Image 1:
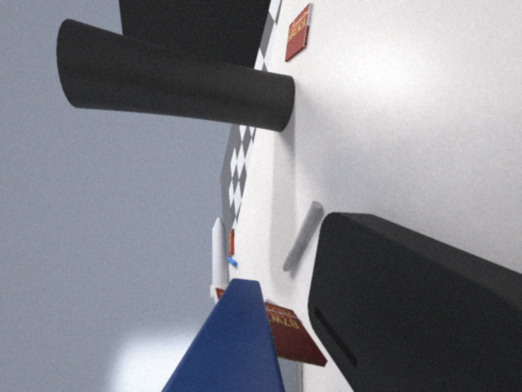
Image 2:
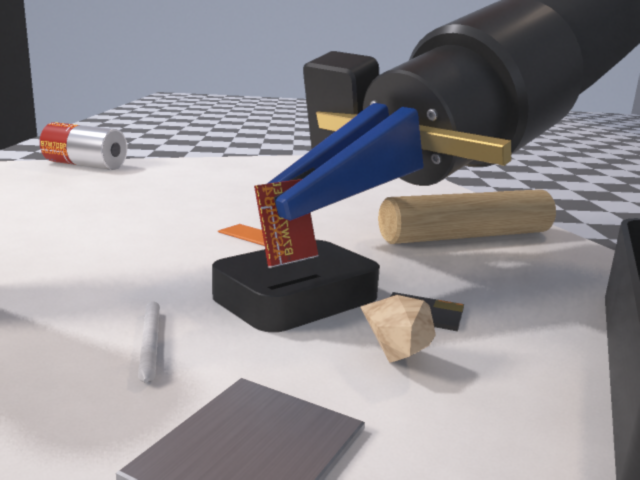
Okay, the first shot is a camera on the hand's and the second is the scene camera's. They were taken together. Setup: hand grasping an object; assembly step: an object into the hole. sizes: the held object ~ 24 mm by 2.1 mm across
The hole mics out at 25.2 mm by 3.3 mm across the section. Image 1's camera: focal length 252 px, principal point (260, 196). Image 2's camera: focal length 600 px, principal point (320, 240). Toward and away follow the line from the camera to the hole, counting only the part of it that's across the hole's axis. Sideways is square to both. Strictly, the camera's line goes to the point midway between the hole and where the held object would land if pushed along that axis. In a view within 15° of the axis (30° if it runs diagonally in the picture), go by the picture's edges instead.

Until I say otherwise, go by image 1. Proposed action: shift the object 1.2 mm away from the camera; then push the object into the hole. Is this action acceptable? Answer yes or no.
No. That move goes the wrong way. Swing the object's rear end 14° down in the image and 14° away from the camera, pivoting on its leading end. Move the object 1.2 mm towards the camera. Then slide it straight in.
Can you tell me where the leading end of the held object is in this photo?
(307, 334)
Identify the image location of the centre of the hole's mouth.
(332, 333)
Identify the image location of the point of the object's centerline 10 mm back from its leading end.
(282, 328)
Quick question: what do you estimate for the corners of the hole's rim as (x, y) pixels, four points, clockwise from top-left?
(315, 305), (357, 360), (355, 369), (314, 313)
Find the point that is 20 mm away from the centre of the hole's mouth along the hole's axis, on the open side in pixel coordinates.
(277, 339)
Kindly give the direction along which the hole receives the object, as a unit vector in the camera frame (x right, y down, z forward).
[0.95, 0.06, 0.30]
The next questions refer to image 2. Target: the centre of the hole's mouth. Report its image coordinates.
(294, 281)
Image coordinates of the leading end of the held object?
(294, 261)
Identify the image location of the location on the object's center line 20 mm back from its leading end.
(285, 212)
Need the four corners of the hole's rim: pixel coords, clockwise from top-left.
(266, 287), (316, 274), (321, 276), (271, 289)
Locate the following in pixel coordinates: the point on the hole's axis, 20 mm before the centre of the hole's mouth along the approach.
(296, 234)
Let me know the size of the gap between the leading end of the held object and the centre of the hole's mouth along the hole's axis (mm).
9.0
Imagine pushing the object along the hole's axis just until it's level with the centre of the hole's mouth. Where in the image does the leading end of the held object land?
(293, 282)
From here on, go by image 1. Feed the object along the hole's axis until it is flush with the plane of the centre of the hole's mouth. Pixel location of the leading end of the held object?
(330, 332)
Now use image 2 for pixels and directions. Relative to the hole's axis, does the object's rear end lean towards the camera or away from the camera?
away
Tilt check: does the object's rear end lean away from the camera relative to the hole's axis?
yes
